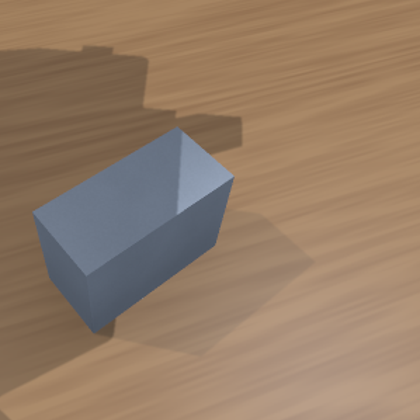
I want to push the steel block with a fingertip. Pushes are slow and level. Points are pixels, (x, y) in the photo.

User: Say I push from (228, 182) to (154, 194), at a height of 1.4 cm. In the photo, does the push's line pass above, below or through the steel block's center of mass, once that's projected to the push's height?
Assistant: Above it

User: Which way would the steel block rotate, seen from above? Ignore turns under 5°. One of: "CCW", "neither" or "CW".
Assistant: CCW
